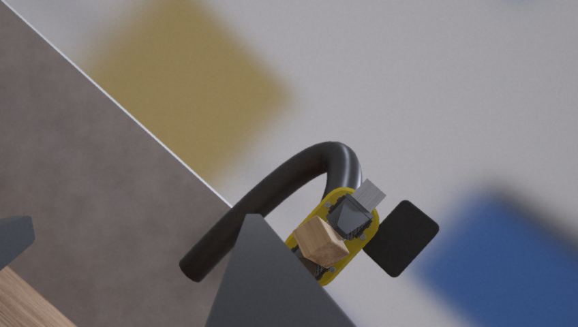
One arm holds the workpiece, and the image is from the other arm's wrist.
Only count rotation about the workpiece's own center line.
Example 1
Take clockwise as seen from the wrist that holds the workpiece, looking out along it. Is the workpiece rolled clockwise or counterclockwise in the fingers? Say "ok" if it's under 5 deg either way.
Counterclockwise

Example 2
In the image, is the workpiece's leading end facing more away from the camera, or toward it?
Toward

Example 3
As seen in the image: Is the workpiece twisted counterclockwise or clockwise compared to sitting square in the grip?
Clockwise

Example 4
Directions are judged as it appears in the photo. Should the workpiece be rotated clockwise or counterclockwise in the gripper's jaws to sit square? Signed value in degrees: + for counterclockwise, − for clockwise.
15

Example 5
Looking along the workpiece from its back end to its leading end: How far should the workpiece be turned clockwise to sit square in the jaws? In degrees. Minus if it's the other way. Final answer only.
15
